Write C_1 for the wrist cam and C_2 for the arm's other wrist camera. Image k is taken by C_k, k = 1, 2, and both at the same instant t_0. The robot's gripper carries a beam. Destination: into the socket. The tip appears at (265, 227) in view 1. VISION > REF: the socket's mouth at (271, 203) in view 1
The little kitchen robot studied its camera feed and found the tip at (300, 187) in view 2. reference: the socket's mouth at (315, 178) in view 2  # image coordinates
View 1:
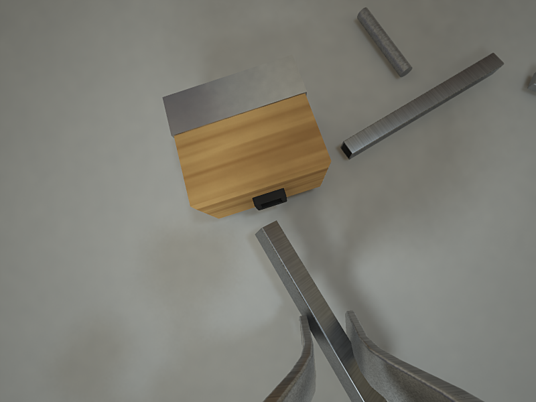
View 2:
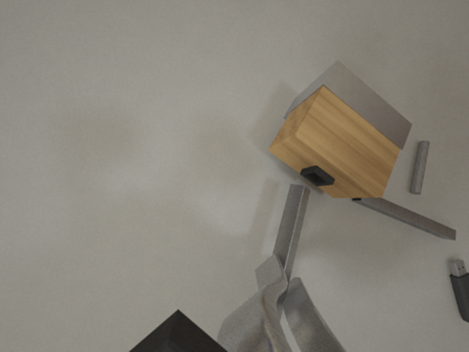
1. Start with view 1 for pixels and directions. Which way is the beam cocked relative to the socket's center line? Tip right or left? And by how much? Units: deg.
left, 14°

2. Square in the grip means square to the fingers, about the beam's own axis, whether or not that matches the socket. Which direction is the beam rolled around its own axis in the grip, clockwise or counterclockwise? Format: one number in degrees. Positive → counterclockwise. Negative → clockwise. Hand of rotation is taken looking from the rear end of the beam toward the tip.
-29

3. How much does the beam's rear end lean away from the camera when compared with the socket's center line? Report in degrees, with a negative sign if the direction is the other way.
-1

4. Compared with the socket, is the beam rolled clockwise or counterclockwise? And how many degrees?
clockwise, 33°

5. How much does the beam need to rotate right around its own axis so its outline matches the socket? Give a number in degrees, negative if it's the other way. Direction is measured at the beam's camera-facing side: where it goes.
-33

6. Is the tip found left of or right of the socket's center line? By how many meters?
left, 0.0065 m

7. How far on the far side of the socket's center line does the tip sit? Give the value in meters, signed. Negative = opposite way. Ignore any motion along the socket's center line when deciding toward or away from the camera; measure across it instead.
0.0006
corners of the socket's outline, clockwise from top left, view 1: (259, 204), (281, 198), (282, 202), (262, 208)
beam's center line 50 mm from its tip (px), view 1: (320, 320)
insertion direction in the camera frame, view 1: [-0.29, -0.93, 0.22]
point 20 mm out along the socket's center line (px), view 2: (302, 204)
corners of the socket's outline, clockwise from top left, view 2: (303, 175), (314, 173), (327, 182), (316, 184)
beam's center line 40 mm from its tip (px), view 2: (285, 250)
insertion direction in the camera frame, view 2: [0.52, -0.82, 0.25]
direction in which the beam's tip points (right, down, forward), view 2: [0.31, -0.93, 0.22]
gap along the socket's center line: 0.0109 m
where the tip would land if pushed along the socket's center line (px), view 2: (307, 173)
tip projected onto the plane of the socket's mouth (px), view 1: (259, 207)
